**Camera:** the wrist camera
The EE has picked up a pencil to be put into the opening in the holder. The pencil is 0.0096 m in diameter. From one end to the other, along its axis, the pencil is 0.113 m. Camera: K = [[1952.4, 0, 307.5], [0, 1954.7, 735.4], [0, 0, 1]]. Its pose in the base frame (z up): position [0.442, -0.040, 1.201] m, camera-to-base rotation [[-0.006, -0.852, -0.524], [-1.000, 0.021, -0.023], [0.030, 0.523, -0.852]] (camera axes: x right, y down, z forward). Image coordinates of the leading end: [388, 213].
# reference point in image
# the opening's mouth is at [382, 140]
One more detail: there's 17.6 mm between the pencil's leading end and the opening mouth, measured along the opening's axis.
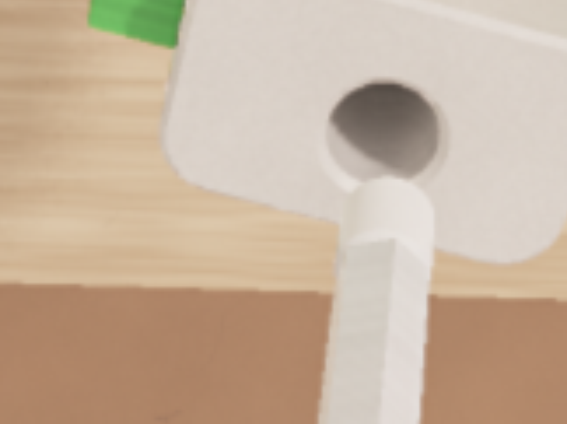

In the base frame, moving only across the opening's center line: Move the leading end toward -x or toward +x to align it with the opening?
-x
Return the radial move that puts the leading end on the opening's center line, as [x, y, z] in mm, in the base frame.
[-1.7, 0.7, -0.5]
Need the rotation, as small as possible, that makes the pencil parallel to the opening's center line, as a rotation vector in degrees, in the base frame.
[2, 1, 1]
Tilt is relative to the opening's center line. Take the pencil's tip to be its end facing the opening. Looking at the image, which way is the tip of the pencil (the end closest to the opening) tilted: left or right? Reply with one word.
right
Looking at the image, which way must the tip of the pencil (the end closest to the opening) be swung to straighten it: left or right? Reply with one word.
left
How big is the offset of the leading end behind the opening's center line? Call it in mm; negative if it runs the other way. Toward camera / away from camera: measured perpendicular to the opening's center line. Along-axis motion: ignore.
-1.7
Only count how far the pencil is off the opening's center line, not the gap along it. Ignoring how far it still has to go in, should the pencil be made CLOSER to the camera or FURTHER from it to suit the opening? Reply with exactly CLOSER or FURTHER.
FURTHER
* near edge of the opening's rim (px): [383, 86]
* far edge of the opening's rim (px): [381, 191]
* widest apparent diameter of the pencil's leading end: 74 px
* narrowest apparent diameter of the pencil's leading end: 64 px
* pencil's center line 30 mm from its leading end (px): [370, 394]
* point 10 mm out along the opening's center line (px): [381, 188]
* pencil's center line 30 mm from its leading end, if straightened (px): [384, 389]
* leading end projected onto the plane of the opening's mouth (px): [389, 125]
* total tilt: 2.7 degrees
